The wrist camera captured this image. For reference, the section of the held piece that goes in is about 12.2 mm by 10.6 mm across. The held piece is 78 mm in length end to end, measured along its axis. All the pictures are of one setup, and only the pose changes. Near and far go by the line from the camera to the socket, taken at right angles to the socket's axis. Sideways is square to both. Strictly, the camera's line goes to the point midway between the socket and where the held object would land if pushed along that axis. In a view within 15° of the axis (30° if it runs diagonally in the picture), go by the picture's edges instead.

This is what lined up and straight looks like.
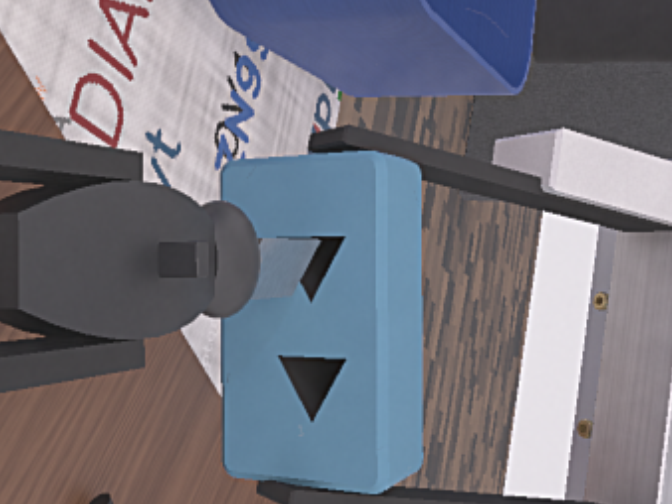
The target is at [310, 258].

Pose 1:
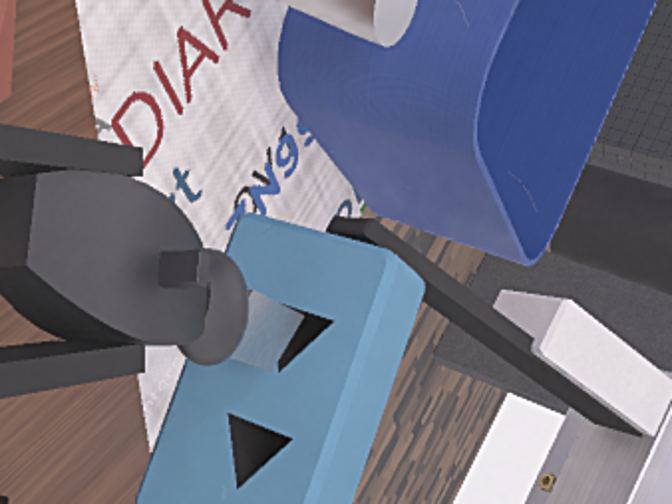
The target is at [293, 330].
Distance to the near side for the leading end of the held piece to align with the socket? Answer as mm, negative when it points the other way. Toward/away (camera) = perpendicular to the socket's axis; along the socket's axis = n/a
+0.5

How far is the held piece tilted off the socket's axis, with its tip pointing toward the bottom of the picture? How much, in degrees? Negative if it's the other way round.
0

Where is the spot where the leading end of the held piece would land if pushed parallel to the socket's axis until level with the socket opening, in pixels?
[286, 340]

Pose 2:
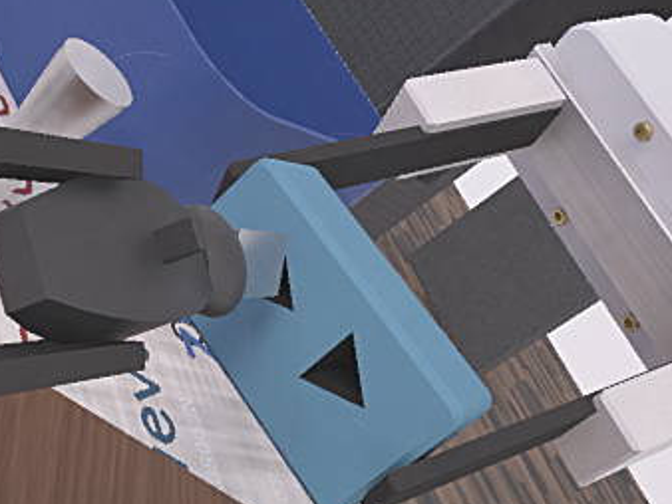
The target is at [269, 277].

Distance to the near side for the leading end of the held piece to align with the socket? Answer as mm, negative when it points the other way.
-3.9

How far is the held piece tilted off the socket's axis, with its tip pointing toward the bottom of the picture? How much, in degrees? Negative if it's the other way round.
0

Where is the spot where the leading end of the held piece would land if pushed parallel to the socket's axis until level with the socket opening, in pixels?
[286, 260]

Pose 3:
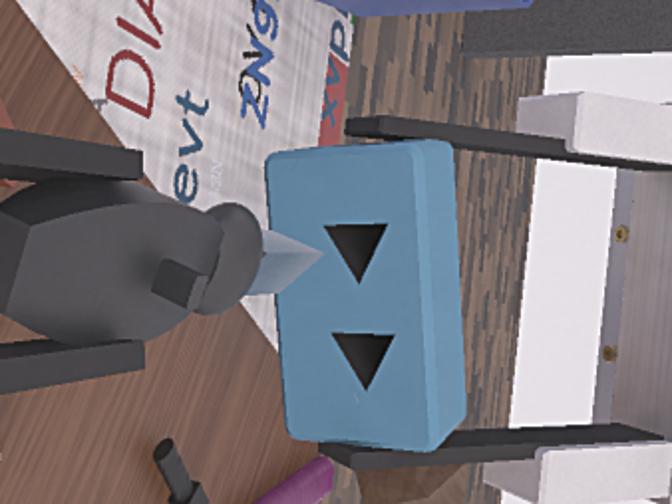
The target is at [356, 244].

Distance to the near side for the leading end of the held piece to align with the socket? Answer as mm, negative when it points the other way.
+1.3

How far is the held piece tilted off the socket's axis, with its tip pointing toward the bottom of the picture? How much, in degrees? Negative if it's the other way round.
+8

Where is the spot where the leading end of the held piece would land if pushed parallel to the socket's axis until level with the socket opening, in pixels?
[348, 239]

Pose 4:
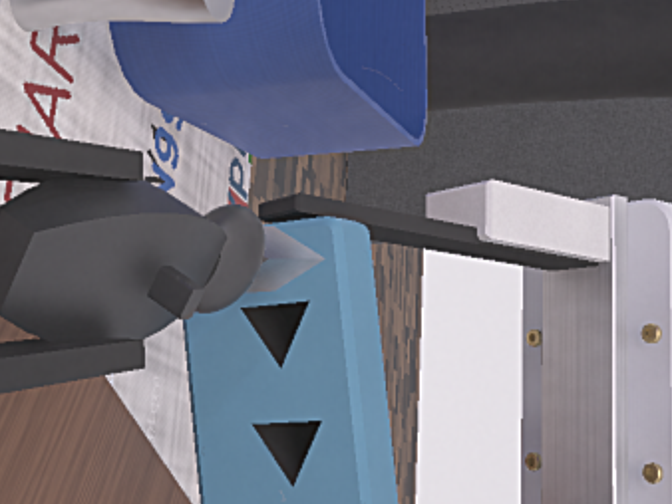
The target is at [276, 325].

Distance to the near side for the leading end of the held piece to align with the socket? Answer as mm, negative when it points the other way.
-7.6

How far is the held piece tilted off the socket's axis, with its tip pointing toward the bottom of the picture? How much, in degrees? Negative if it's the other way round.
0

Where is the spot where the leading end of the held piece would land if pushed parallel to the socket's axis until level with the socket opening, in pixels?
[308, 259]

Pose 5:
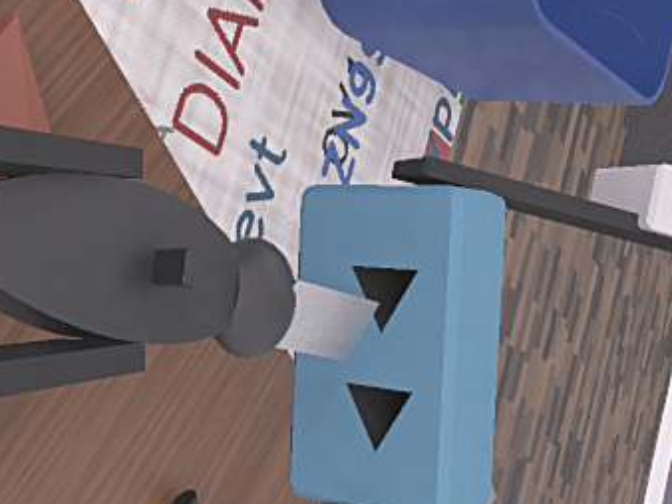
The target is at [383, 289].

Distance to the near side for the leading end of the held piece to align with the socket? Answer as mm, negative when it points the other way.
-2.9

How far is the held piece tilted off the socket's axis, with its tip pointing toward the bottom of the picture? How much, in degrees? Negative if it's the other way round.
+11

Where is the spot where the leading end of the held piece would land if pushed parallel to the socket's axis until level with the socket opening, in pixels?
[398, 317]
